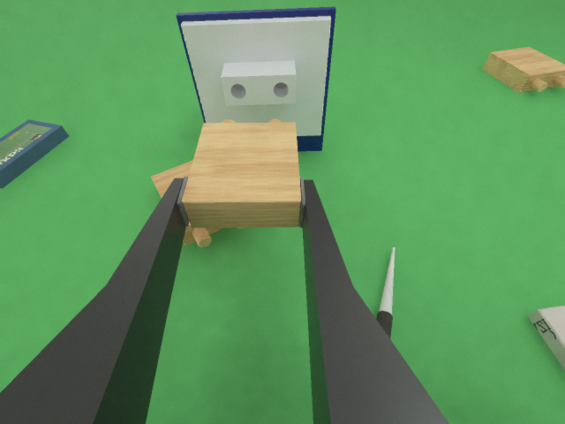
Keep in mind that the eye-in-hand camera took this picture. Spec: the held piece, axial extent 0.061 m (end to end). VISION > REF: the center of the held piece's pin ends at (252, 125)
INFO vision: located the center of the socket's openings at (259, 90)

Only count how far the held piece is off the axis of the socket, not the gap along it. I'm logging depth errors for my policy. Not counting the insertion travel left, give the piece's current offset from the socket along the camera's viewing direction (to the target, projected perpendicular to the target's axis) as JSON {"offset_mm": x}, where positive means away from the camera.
{"offset_mm": 7}

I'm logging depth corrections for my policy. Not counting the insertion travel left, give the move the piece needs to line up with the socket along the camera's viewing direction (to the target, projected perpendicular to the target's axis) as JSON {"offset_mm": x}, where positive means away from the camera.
{"offset_mm": -7}
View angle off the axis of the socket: 27 deg

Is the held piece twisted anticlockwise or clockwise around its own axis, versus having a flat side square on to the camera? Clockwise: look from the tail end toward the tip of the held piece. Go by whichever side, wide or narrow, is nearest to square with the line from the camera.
Anticlockwise
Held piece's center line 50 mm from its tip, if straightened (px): (245, 195)
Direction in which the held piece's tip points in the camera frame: [-0.01, -0.77, 0.64]

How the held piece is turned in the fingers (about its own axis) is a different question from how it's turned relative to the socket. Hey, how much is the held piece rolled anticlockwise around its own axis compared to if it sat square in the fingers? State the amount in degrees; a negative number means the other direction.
2

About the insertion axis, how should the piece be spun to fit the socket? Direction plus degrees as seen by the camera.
CCW 2°

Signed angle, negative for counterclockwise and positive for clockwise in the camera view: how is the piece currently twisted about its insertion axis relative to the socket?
2°
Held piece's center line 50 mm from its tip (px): (245, 195)
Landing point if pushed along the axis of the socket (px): (254, 101)
